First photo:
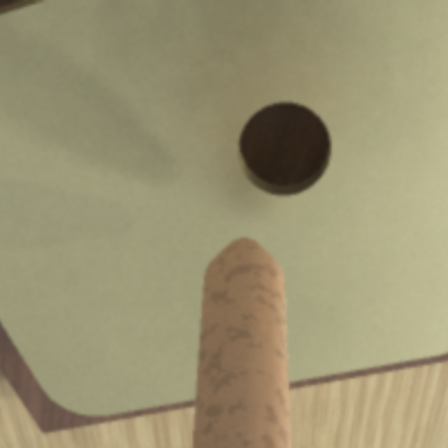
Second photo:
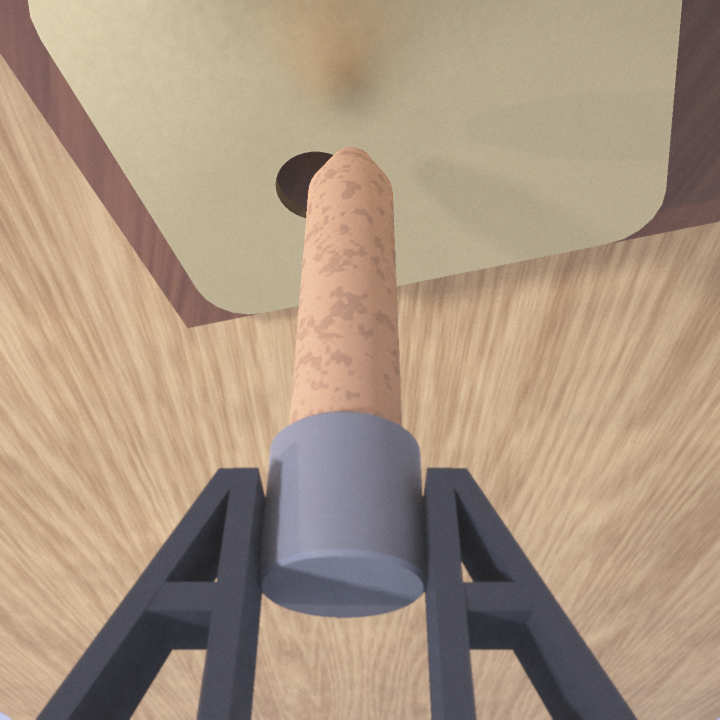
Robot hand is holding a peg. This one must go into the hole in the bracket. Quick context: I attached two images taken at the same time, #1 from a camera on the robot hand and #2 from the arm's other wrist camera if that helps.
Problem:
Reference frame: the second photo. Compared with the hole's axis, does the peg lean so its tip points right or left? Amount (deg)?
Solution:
Right, 1°
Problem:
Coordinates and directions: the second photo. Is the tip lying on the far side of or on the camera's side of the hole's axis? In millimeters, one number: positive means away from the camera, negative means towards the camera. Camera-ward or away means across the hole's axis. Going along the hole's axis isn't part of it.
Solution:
-14.0
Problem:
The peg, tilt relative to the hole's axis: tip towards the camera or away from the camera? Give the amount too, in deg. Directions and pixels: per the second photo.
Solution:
0°
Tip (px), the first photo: (244, 255)
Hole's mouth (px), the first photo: (284, 151)
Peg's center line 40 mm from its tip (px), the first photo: (242, 401)
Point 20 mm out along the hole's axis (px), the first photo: (284, 209)
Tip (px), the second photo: (351, 164)
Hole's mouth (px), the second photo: (317, 187)
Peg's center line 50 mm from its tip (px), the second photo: (346, 384)
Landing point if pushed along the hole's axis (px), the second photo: (350, 127)
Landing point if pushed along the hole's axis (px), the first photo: (246, 221)
